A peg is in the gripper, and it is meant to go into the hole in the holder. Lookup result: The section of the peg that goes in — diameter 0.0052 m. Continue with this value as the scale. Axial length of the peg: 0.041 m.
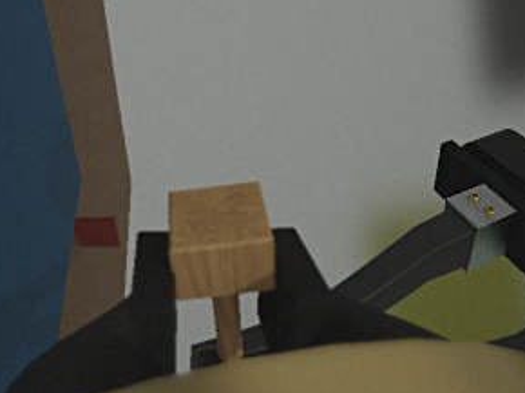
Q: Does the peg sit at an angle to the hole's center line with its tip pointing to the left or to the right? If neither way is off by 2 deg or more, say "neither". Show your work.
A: Tip at (230, 353)
30 mm back along its center line: (221, 257)
If it were straight, that would be at (231, 255)
The difference has a component of 10.1 px to the left
At about 5.5 px/mm, that's 10.1 / 5.5 = 1.8 mm
Its tail end leans asin(1.8 / 30) = 3° that way, so its tip points to the right
=> Right

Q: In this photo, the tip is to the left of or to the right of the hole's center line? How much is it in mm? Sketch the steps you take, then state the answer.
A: Tip at (230, 353), hole at (209, 358)
Gap along the axis ≈ 1.3 mm
Pushed straight in, it lands at (230, 356)
Its miss has a component of 21.0 px to the right
Scale that way ≈ 4.69 px/mm
Offset = 21.0 / 4.69 = 4.5 mm
=> Right, 4.5 mm
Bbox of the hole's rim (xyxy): [196, 349, 222, 368]
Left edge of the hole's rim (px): (196, 358)
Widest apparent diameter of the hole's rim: 26 px
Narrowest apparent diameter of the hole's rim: 19 px
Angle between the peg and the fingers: 73 deg
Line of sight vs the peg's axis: 37 deg
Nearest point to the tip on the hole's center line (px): (209, 355)
